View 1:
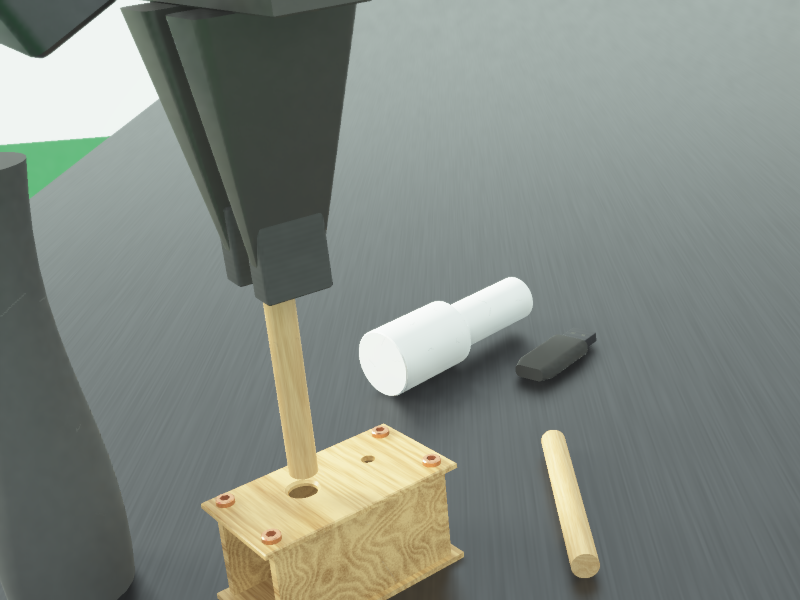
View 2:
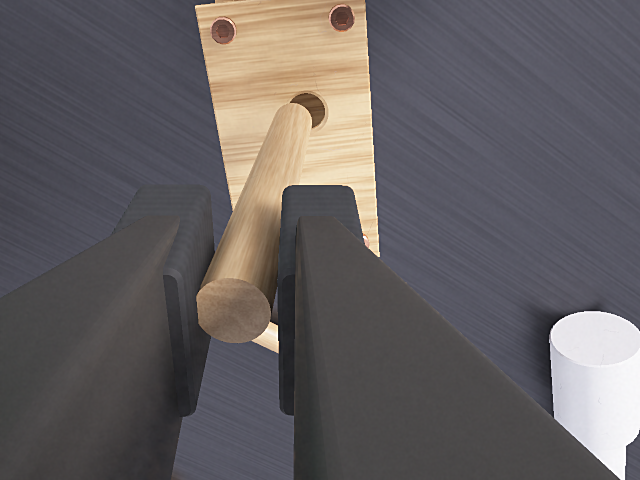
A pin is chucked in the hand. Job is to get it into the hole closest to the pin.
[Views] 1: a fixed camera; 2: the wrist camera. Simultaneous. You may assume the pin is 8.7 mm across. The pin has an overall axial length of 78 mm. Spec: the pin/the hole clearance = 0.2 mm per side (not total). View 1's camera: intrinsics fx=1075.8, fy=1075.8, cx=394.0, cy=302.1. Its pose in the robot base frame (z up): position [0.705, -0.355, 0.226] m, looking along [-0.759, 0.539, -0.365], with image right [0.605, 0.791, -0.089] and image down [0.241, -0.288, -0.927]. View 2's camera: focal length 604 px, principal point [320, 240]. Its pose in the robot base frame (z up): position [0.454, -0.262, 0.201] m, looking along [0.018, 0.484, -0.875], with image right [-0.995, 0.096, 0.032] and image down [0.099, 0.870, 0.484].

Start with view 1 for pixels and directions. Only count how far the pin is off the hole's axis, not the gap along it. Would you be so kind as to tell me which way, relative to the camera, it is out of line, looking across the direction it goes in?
Toward the camera
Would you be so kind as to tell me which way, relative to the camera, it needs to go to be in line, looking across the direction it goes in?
Away from the camera
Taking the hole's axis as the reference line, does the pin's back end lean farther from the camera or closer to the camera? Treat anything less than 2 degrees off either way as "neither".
closer
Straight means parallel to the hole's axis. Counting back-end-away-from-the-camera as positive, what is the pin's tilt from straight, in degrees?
-5.1 degrees
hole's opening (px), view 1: [302, 488]
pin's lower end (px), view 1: [303, 470]
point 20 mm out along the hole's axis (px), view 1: [294, 429]
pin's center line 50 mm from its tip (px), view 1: [281, 320]
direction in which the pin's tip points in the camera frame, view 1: [0.08, 0.89, 0.45]
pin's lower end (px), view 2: [292, 122]
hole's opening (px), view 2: [306, 113]
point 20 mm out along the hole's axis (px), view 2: [307, 141]
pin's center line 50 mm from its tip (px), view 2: [264, 210]
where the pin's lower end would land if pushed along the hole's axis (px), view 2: [293, 112]
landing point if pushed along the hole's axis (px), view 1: [306, 493]
